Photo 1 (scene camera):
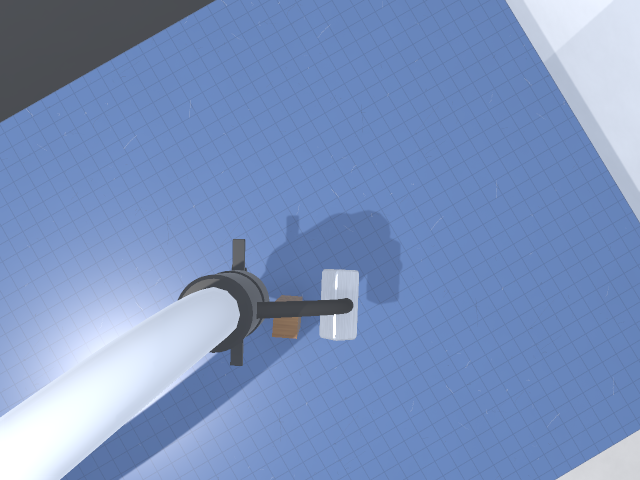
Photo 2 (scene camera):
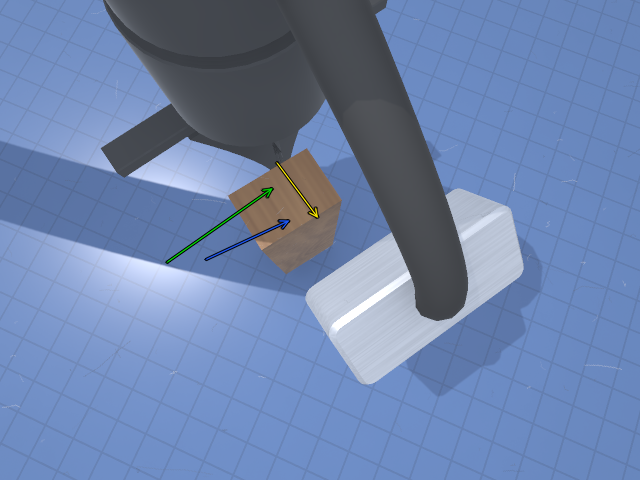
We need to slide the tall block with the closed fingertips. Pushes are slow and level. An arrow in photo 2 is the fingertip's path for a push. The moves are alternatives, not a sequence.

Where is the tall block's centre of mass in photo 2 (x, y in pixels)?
(293, 226)

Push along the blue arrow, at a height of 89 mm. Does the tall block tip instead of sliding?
Yes

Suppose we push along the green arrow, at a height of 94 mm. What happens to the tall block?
It starts to tip over.
